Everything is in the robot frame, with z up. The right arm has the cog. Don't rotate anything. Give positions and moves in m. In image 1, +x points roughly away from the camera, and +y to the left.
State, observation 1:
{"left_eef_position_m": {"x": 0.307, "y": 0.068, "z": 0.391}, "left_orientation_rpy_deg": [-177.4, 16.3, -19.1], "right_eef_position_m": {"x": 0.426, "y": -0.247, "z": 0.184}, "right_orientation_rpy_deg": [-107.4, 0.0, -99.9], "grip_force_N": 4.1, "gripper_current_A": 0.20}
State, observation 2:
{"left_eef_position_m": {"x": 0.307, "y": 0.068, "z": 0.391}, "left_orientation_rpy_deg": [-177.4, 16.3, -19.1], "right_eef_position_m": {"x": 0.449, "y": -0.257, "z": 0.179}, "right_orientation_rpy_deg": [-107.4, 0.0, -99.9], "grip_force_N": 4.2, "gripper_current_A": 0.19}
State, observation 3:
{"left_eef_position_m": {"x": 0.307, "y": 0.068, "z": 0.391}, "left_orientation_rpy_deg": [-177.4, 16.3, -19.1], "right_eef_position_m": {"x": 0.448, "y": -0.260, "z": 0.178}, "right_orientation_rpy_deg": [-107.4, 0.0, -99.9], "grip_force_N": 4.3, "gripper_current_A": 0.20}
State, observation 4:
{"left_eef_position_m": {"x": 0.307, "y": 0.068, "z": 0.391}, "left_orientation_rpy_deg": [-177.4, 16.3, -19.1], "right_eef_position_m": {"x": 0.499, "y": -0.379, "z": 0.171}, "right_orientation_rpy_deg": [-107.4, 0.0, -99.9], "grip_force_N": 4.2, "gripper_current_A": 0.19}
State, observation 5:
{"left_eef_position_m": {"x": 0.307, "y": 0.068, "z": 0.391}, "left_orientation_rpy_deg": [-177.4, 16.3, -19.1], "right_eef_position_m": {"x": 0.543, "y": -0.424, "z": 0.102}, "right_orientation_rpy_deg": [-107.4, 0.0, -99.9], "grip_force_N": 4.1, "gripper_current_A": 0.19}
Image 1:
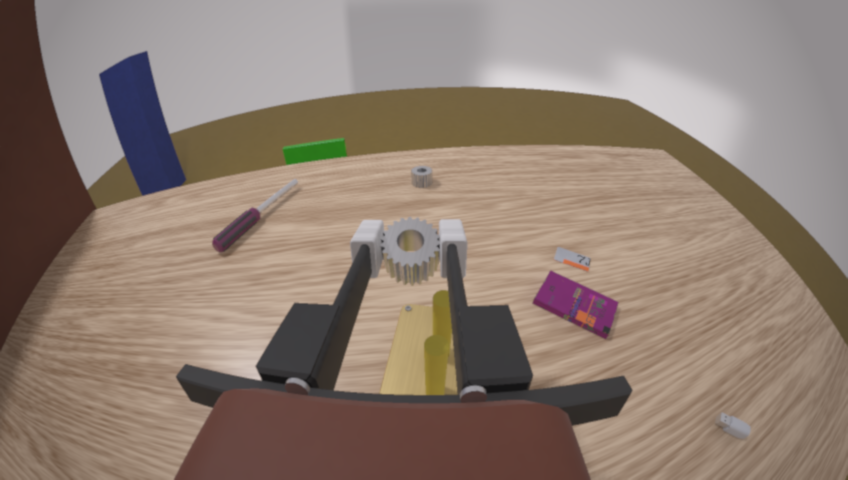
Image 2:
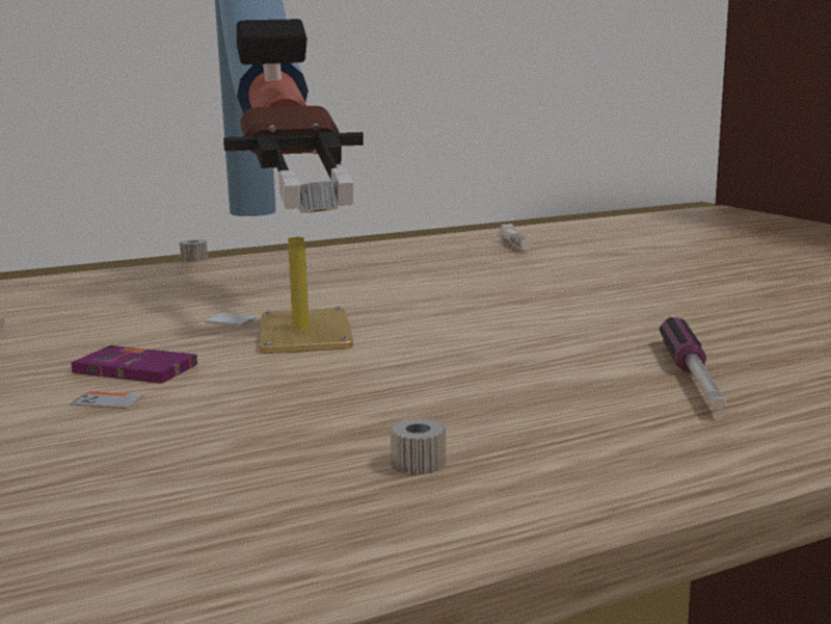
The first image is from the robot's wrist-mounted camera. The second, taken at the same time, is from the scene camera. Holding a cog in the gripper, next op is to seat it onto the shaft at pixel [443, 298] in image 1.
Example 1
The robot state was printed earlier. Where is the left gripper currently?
{"x": 0.307, "y": 0.068, "z": 0.391}

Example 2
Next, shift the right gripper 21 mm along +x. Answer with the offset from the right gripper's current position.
{"x": 0.021, "y": 0.000, "z": 0.000}

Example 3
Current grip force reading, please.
4.1 N
